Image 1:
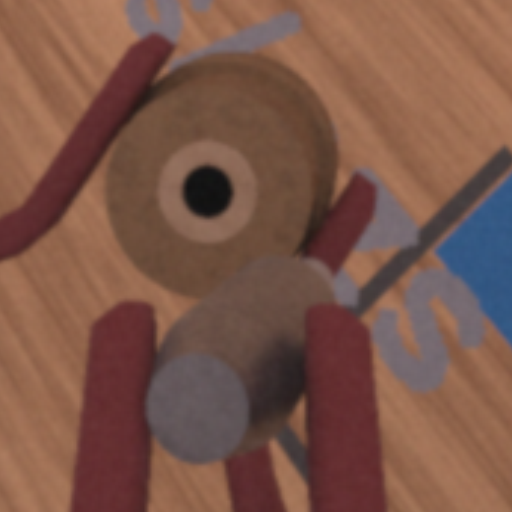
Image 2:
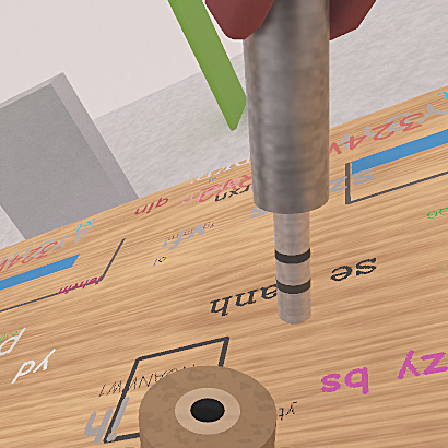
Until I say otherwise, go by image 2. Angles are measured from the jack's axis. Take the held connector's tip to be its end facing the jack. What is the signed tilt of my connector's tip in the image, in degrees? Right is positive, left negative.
6°
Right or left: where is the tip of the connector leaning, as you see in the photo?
right
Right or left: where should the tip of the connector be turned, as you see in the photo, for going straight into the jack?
left
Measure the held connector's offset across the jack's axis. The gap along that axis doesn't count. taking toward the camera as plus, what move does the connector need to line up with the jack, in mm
+1.8 mm
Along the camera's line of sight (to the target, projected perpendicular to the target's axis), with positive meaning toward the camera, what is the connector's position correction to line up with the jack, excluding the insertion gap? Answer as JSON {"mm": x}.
{"mm": 1.8}
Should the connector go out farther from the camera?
No
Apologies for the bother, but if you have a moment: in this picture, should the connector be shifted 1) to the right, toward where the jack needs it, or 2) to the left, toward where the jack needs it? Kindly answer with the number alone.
2
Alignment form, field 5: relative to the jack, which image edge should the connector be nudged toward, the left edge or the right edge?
Left edge
